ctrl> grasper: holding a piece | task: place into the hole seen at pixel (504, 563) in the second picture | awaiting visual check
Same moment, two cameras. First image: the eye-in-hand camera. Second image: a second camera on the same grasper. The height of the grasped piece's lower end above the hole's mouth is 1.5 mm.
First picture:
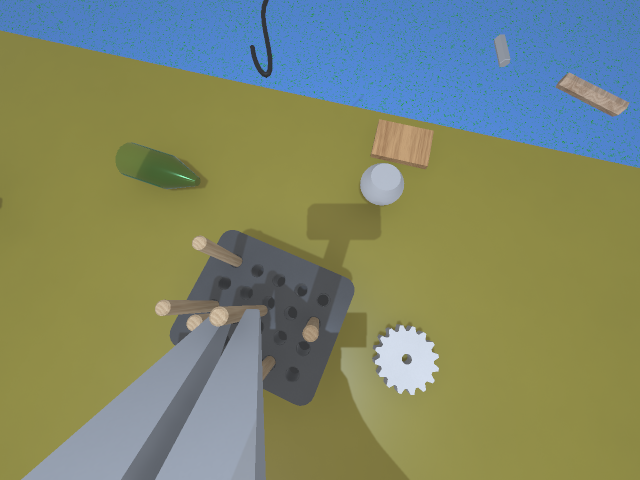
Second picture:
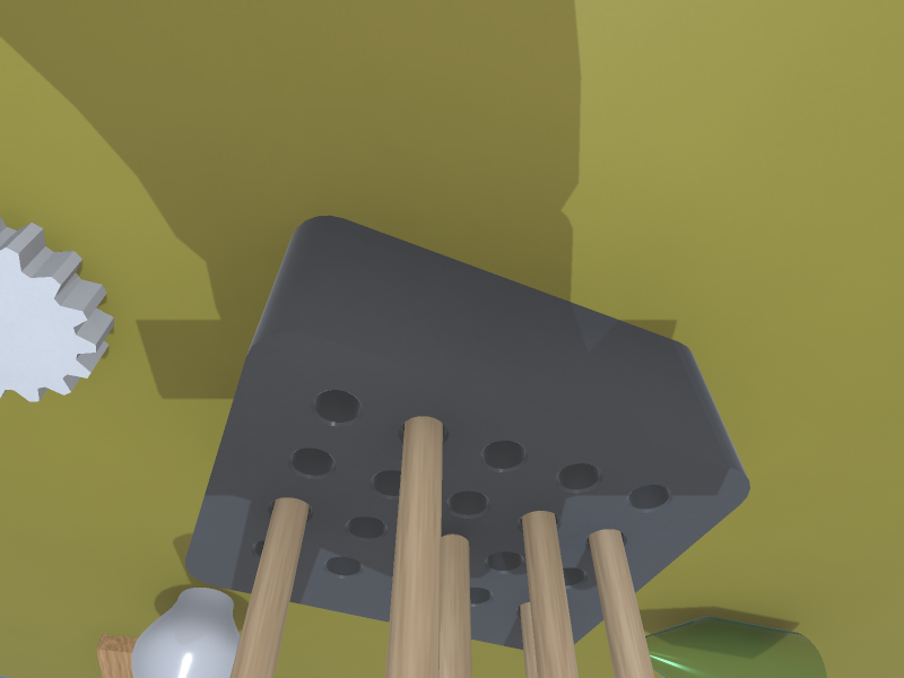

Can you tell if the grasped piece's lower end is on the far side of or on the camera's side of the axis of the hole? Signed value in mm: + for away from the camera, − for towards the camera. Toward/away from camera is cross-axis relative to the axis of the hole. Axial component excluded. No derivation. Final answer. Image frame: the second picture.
-11
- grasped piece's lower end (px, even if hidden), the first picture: x=262, y=310
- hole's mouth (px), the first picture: x=246, y=293
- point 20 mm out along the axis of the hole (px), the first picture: x=236, y=291
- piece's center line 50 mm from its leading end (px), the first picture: x=236, y=314
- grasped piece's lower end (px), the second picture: x=452, y=541
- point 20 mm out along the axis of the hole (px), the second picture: x=511, y=659
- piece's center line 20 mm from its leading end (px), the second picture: x=452, y=641
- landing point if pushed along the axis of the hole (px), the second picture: x=452, y=534
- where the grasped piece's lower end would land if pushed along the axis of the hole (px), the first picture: x=262, y=310
